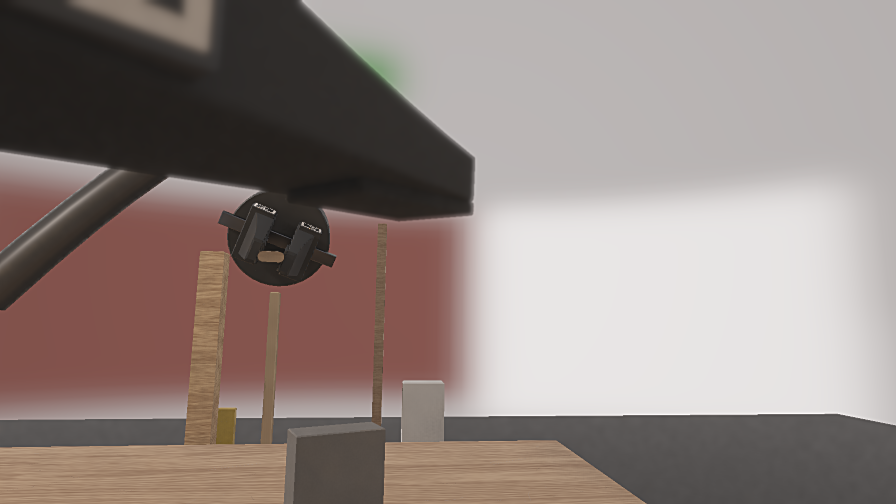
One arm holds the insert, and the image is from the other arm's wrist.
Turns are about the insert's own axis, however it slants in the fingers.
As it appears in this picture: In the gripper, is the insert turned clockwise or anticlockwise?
anticlockwise
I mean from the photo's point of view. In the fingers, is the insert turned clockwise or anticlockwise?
anticlockwise
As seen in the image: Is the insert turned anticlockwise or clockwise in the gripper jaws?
anticlockwise
